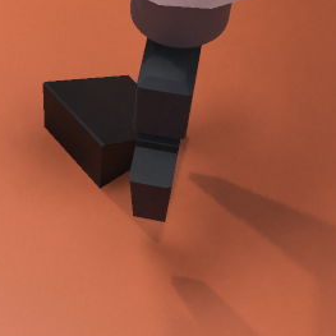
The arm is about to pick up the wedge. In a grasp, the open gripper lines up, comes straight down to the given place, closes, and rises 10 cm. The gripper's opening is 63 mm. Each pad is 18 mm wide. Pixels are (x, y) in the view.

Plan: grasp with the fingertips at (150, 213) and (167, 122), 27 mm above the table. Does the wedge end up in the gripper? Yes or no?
No
